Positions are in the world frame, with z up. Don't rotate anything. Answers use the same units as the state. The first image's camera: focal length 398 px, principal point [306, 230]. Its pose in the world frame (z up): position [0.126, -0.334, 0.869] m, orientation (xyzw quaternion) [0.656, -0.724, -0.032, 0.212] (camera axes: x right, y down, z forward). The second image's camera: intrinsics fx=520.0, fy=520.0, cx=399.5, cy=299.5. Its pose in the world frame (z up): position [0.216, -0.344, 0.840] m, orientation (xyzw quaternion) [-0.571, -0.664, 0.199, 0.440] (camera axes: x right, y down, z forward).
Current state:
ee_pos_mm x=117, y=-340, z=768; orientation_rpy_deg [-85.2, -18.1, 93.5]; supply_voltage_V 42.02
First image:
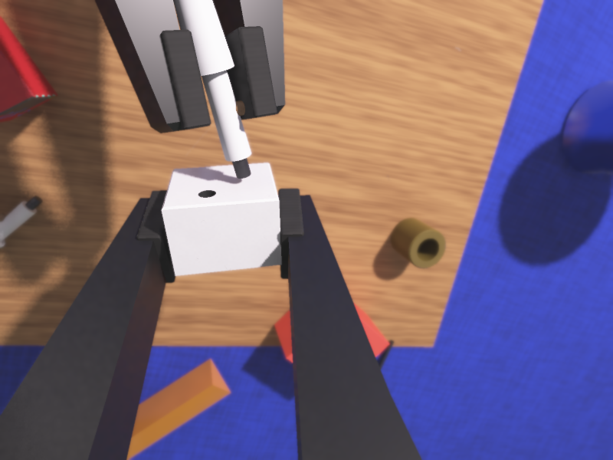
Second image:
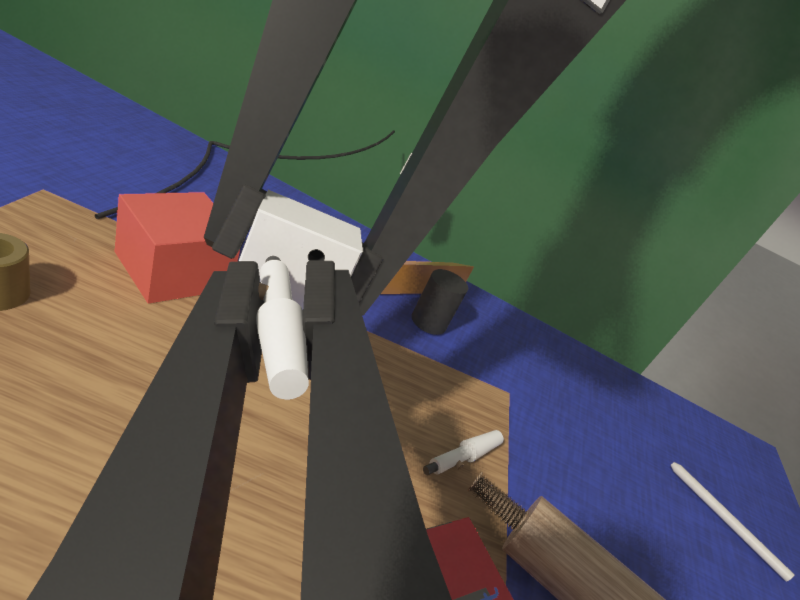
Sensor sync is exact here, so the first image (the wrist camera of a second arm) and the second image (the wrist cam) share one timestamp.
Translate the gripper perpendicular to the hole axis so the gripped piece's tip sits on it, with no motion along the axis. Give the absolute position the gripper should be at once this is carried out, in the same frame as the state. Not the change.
x=116, y=-330, z=772
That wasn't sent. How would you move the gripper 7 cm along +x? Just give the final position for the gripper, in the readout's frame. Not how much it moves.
x=187, y=-340, z=768
